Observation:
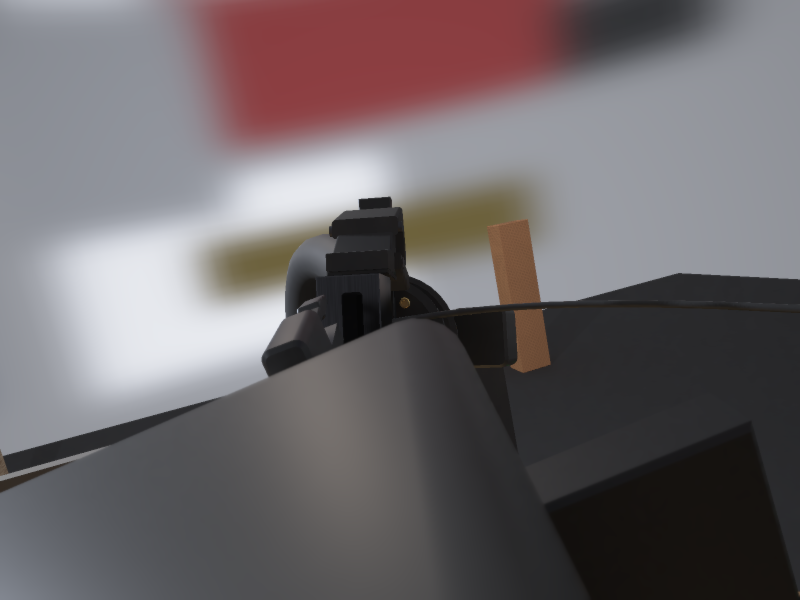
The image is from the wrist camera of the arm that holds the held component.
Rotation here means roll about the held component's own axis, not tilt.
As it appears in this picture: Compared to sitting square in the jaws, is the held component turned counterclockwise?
No

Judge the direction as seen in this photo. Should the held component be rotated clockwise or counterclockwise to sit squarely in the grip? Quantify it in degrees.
Counterclockwise, 2.6°

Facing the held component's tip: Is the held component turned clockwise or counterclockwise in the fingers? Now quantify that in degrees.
Counterclockwise, 2.6°
